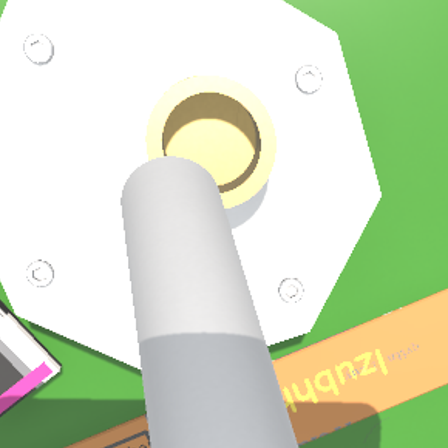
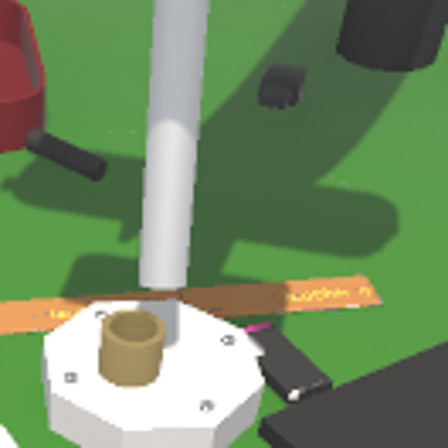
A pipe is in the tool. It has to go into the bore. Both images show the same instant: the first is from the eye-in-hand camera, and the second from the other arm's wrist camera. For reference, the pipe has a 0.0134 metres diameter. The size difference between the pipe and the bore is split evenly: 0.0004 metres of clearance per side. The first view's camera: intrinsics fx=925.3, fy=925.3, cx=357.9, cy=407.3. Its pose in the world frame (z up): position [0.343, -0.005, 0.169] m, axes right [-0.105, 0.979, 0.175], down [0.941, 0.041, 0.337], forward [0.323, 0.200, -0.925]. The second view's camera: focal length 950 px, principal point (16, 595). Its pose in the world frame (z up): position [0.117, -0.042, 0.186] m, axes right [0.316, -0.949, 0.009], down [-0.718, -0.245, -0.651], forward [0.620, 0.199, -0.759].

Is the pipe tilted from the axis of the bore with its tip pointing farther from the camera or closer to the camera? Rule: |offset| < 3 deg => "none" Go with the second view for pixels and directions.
Closer
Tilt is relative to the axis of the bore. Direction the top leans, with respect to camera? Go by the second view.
Away from the camera.
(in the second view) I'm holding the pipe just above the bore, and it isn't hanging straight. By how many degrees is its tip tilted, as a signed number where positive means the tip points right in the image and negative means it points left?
3.9°
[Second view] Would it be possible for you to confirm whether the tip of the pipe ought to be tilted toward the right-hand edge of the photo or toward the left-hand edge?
It ought to be tilted toward the left-hand edge.
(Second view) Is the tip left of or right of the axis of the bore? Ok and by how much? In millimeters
6.5 mm right
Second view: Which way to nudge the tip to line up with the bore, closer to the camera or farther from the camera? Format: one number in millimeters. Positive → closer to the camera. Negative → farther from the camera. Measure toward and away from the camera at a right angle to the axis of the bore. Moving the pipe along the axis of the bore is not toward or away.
6.5
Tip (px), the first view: (171, 202)
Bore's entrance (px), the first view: (211, 143)
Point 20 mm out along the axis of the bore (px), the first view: (216, 155)
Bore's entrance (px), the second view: (133, 327)
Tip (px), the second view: (162, 283)
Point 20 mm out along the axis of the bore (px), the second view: (141, 263)
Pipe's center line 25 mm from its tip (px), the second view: (168, 188)
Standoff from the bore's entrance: 10.6 mm
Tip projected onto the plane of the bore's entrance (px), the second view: (157, 316)
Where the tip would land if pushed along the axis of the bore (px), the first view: (172, 193)
